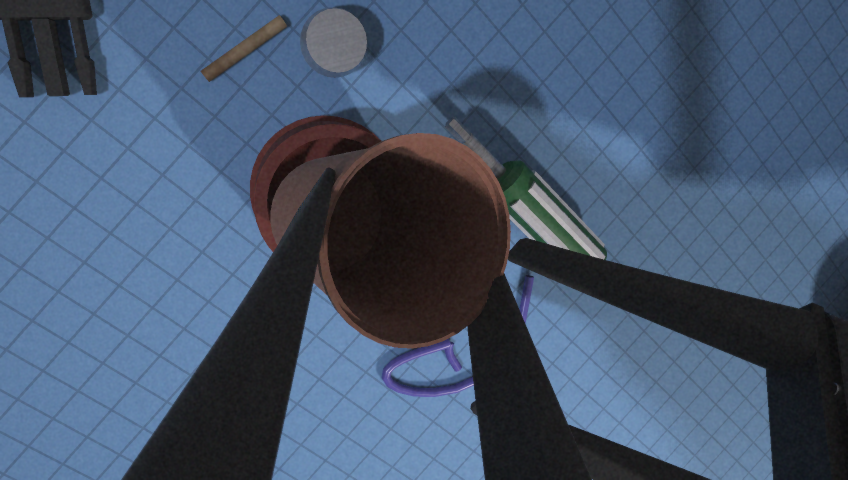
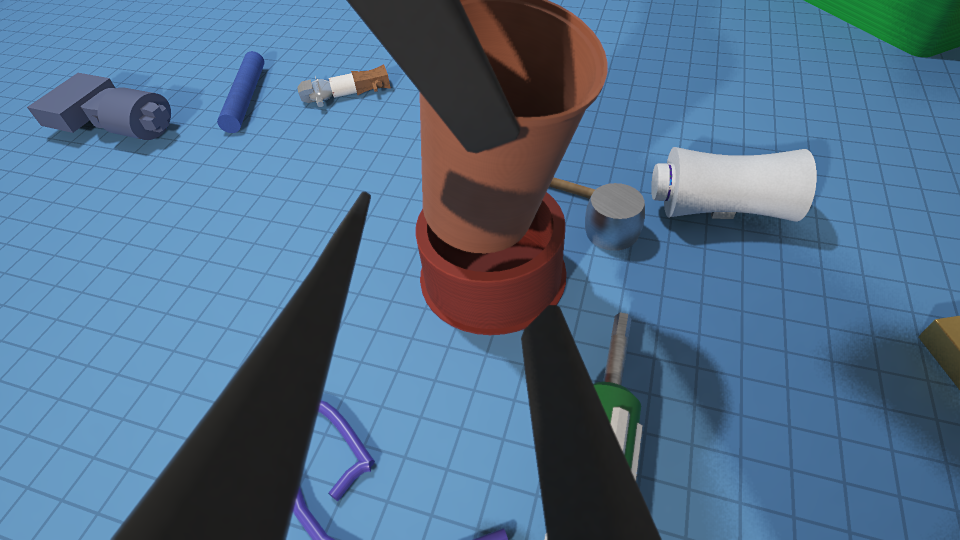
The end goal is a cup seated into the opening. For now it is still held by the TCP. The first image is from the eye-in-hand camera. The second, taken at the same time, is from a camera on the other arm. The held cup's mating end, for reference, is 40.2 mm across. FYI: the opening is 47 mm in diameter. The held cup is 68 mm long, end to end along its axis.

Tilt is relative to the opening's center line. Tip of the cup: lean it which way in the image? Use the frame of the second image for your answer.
Right
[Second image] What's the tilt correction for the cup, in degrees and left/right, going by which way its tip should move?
10° right
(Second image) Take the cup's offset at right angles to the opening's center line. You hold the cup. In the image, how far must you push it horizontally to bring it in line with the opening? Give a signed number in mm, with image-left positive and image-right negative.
-4 mm
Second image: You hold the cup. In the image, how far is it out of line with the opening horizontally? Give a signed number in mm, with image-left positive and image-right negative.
+4 mm
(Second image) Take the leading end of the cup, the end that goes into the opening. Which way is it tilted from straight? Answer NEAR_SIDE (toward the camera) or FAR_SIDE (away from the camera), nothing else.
FAR_SIDE
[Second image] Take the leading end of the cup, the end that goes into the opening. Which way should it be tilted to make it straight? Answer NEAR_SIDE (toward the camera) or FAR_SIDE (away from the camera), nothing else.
NEAR_SIDE
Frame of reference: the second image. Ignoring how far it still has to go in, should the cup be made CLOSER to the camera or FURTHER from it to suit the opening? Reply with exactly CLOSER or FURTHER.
CLOSER
